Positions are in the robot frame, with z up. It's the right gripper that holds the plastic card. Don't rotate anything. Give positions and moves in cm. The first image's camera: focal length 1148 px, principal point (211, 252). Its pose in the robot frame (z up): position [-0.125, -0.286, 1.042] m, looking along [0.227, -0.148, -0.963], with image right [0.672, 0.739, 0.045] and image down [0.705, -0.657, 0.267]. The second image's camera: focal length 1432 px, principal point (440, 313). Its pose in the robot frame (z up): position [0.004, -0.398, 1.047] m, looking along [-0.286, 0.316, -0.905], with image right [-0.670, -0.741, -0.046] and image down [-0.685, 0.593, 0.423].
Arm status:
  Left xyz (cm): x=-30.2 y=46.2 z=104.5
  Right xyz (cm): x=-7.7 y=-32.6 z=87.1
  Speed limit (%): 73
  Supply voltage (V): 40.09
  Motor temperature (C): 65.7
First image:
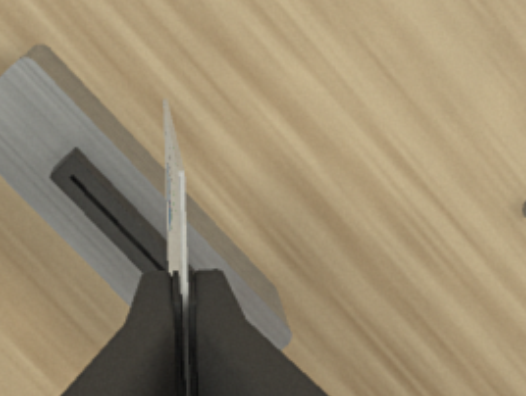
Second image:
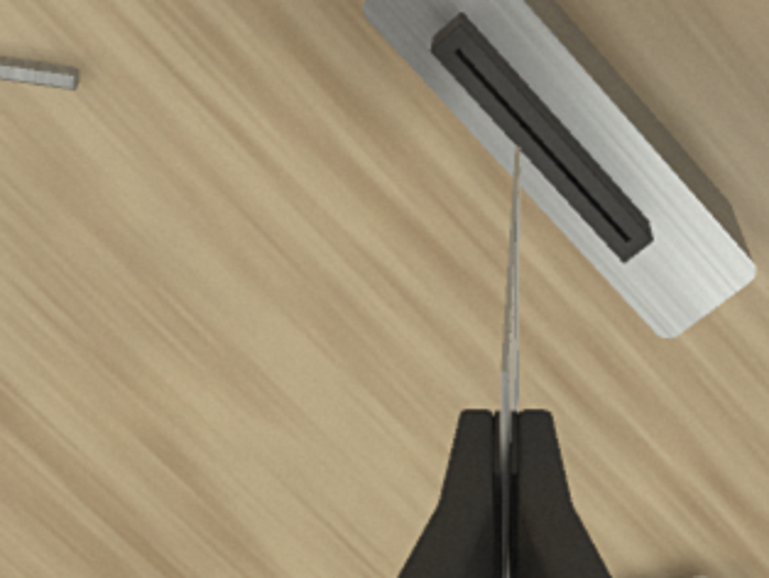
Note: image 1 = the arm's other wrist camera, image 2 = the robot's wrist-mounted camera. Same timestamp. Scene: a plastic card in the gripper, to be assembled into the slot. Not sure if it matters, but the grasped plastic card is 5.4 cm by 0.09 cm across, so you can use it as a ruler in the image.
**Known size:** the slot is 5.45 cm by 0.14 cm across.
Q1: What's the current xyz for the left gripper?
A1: x=-30.2 y=46.2 z=104.5
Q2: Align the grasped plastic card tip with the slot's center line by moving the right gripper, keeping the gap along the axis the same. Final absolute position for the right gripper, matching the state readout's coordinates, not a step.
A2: x=-6.9 y=-34.1 z=87.1
